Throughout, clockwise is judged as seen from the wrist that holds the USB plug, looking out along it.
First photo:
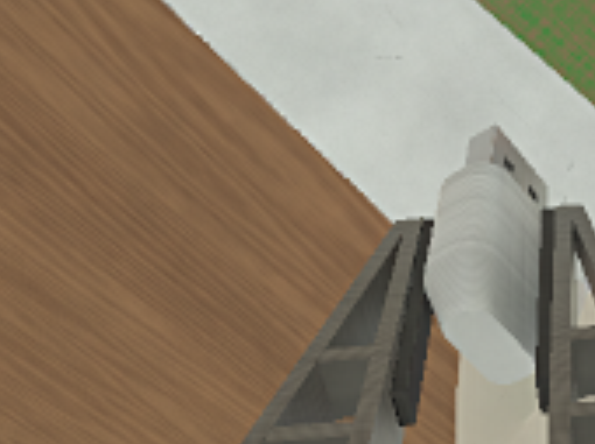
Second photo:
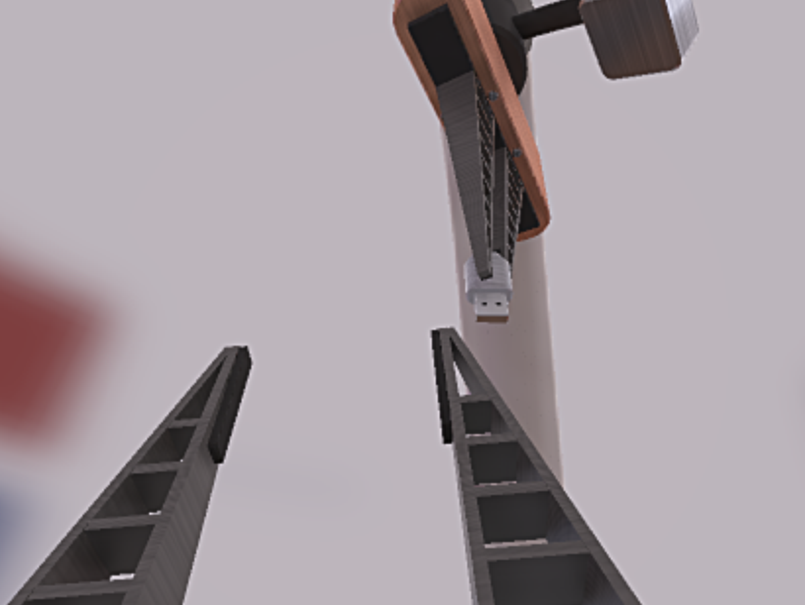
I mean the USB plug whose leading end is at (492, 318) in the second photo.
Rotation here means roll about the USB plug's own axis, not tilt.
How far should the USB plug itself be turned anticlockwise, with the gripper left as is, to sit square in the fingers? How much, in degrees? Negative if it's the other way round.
-28
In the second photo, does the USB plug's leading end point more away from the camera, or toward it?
Toward
